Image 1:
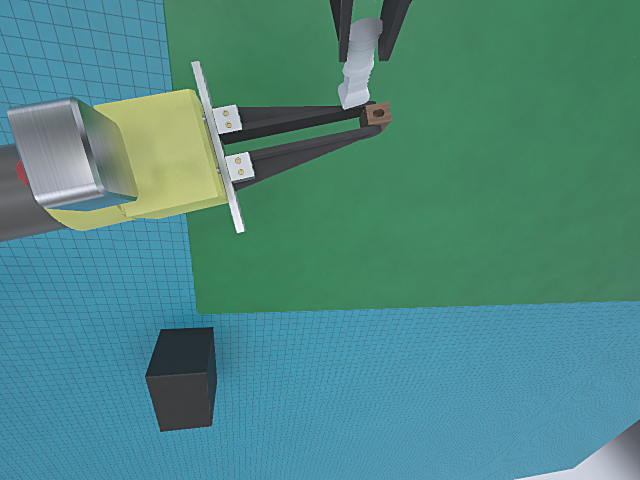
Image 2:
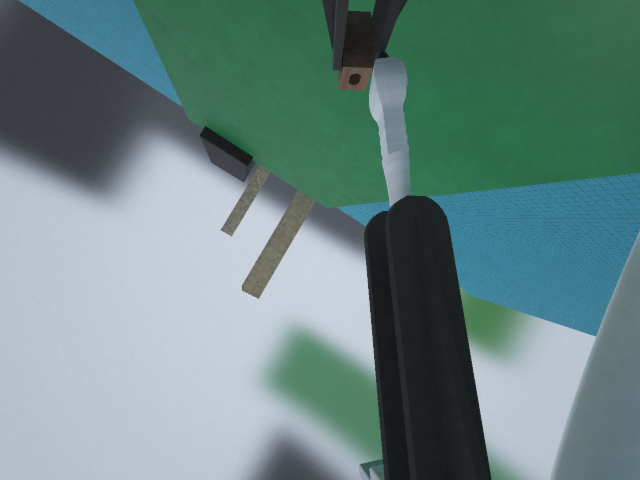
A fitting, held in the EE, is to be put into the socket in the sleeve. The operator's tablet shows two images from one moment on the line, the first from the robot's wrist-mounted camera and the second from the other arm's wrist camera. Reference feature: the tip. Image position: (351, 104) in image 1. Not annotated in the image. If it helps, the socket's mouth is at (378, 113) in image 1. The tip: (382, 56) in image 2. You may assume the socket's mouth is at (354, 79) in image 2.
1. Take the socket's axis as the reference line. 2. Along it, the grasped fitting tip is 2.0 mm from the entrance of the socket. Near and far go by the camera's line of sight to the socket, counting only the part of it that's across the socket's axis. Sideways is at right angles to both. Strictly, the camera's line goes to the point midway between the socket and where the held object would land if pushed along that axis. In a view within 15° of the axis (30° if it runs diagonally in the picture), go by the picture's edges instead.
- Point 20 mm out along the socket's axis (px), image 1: (385, 102)
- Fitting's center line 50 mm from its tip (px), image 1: (358, 65)
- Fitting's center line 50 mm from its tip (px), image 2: (396, 165)
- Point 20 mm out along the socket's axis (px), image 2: (355, 118)
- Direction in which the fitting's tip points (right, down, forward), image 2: [-0.07, -0.98, 0.17]
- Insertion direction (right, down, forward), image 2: [-0.01, -0.99, 0.11]
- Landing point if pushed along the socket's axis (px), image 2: (382, 51)
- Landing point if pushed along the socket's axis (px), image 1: (351, 105)
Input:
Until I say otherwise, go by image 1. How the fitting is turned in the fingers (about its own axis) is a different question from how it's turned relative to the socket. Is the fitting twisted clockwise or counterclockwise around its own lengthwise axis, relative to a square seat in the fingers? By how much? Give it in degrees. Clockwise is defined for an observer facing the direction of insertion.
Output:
Counterclockwise, 16.2 deg
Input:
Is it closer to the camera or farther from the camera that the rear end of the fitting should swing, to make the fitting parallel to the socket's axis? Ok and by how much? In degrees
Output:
Closer, 0.8 deg
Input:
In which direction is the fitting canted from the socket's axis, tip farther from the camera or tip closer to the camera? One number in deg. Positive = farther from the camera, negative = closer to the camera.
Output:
-0.8
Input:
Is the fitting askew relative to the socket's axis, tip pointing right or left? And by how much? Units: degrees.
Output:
Right, 5.0 deg
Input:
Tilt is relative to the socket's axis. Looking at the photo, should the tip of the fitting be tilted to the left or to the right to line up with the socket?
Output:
To the left.
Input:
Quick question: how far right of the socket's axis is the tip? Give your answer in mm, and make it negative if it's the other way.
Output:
-20.3
